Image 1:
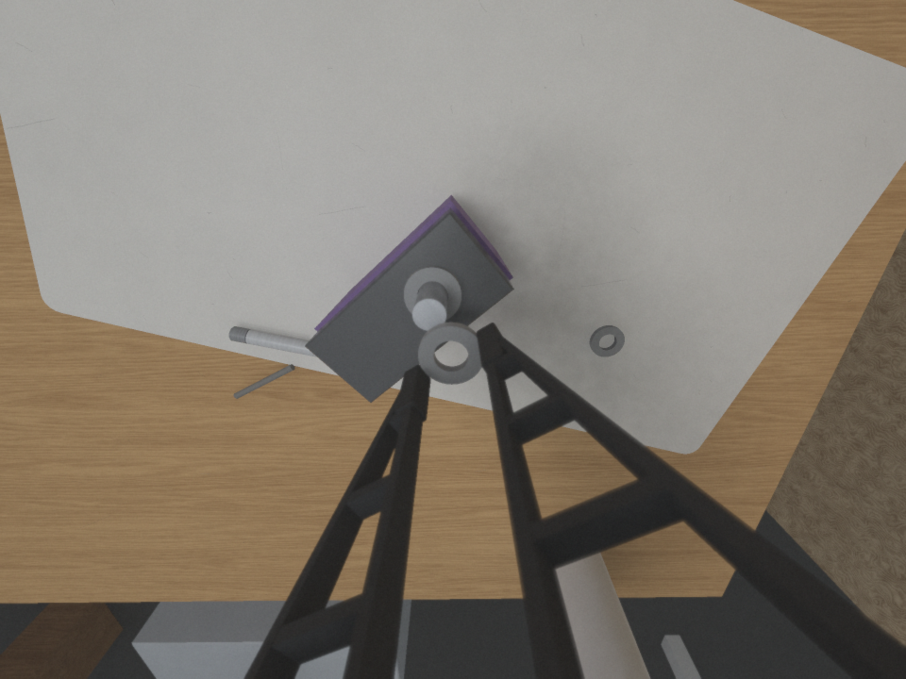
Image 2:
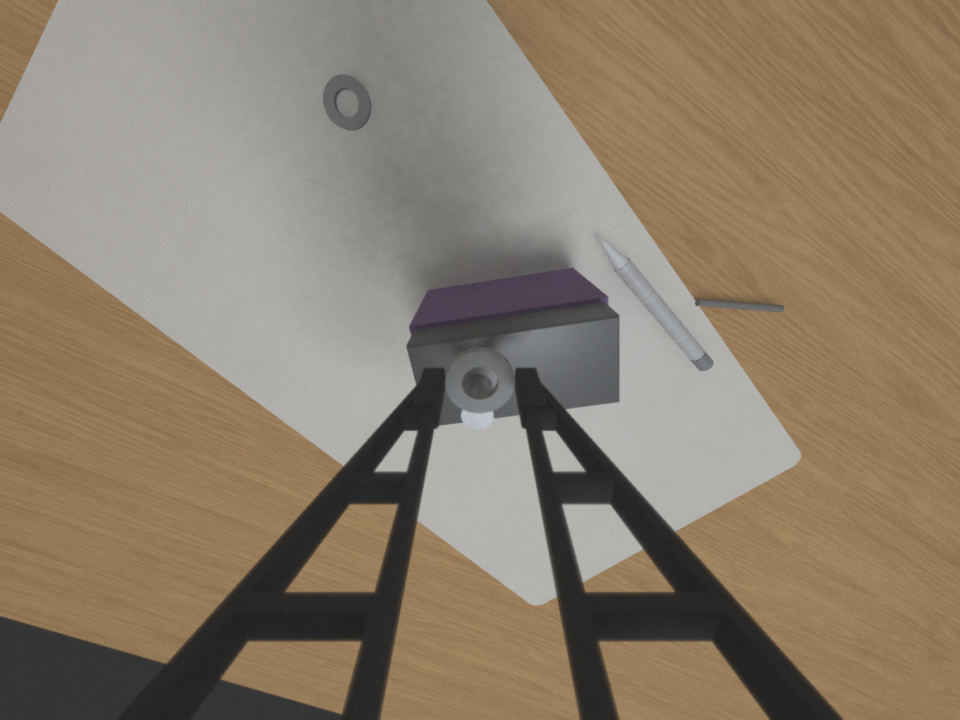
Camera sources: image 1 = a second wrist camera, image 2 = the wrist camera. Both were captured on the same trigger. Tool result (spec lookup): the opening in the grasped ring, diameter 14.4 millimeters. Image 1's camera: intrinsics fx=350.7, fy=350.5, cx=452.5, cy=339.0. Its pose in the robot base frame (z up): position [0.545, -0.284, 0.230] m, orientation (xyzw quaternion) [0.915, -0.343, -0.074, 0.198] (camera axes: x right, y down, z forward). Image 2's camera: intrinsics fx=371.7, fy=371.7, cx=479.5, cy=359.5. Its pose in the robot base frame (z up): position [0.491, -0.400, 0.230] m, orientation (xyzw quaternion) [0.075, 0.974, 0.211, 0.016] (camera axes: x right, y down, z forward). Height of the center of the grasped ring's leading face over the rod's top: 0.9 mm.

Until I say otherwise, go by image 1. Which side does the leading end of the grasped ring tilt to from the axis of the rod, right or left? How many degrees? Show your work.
Leading end at (451, 351)
10 mm back along its center line: (450, 363)
If it were straight, that would be at (451, 362)
The difference has a component of 1.0 px left
At about 2.53 px/mm, that's 1.0 / 2.53 = 0.4 mm
Its rear end leans asin(0.4 / 10) = 2° that way, so its leading end points right
Answer: Right, 2°
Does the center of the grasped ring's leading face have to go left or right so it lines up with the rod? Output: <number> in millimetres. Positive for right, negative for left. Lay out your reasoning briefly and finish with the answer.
Leading end at (451, 351), rod at (429, 315)
Gap along the axis ≈ 0.9 mm
Pushed straight on, it lands at (451, 350)
Its miss has a component of 25.0 px right
Scale that way ≈ 2.42 px/mm
Offset = 25.0 / 2.42 = 10.3 mm
Answer: -10.3
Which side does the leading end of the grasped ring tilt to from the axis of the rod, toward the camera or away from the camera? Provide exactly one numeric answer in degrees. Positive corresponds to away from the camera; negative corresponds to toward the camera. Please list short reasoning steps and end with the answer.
Leading end at (451, 351)
10 mm back along its center line: (450, 363)
If it were straight, that would be at (451, 362)
The difference has a component of 0.8 px away from the camera
At about 2.24 px/mm, that's 0.8 / 2.24 = 0.4 mm
Its rear end leans asin(0.4 / 10) = 2° that way, so its leading end points toward the camera
Answer: -2
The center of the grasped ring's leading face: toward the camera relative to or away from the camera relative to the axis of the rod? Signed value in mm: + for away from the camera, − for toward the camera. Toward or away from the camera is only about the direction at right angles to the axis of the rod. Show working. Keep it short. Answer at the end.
Image 1: leading end at (451, 351), rod at (429, 315)
Image 2: leading end at (479, 378), rod at (477, 416)
Let g be the gap along the axis, d the offset away from image 1's camera, and s the offset to the right in image 1
s ≈ 10.3 mm
In image 1 it looks 13.4 mm out along the axis: 0.36 g + 0.93 d - 0.1 s = 13.4
In image 2 it looks -14.9 mm out along the axis: 0.55 g - 0.67 d - 0.5 s = -14.9
Solving: g = 0.8 mm, d = 15.2 mm
Answer: +15.2
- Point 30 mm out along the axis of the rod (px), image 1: (423, 347)
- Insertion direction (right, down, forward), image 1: [0.00, -0.41, 0.91]
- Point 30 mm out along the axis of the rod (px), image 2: (476, 463)
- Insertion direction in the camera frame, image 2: [0.00, -0.41, 0.91]
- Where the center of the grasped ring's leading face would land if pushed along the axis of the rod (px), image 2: (479, 377)
